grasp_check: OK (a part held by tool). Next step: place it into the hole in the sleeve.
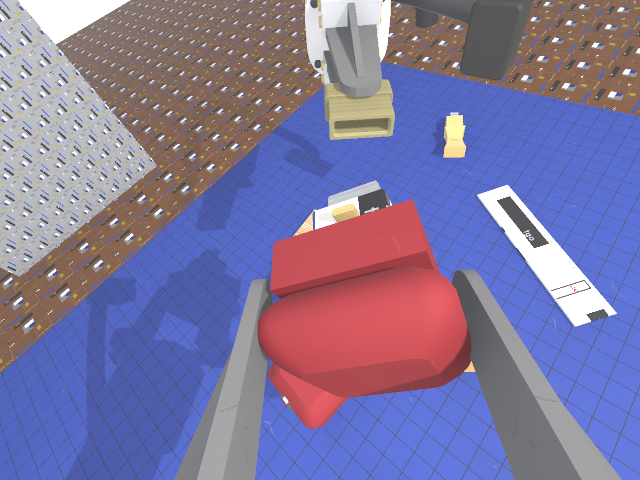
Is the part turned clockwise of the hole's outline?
No.
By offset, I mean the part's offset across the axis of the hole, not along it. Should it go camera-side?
Yes.
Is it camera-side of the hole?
No.
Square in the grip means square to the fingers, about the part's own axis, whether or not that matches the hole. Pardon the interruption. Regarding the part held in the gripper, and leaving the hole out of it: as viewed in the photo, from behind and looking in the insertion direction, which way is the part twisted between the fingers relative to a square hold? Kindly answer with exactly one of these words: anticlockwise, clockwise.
anticlockwise
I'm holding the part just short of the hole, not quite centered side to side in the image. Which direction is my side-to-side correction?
Rightward.
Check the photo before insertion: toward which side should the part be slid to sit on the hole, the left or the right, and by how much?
The right, 6.9 mm
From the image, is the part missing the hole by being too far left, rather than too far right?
Yes
